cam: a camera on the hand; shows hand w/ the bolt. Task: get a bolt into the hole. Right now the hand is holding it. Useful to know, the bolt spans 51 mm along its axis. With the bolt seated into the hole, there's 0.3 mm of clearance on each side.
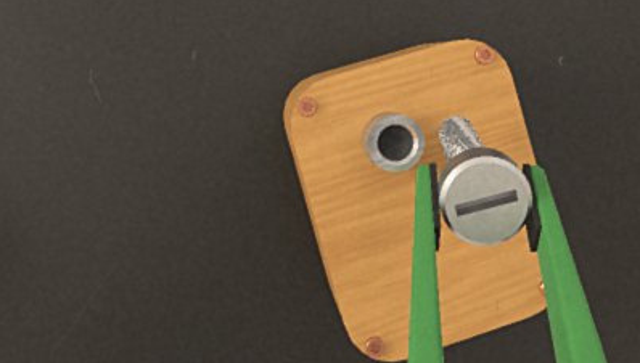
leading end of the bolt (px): [455, 132]
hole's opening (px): [396, 143]
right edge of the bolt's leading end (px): [472, 132]
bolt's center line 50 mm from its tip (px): [485, 200]
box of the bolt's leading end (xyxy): [439, 115, 472, 148]
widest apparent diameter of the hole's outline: 37 px
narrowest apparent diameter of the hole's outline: 36 px
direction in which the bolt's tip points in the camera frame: [0.01, -0.12, 0.99]
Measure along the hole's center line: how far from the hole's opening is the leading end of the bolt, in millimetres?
Hard to tell from nearly end-on: about 0 to 12 mm. A side view would help.
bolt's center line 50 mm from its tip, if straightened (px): [532, 157]
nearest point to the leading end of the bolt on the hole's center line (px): [401, 146]
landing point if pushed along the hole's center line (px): [448, 129]
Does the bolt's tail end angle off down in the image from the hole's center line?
yes
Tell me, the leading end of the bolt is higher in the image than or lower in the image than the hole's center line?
higher
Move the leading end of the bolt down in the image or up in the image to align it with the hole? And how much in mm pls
down, 3.0 mm
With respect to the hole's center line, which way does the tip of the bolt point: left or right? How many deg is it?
right, 9 degrees
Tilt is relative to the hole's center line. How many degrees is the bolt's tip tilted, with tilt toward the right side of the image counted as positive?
9°
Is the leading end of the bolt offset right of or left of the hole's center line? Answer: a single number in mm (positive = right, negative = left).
12.4
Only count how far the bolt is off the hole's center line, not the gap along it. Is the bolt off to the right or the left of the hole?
It's off to the right.
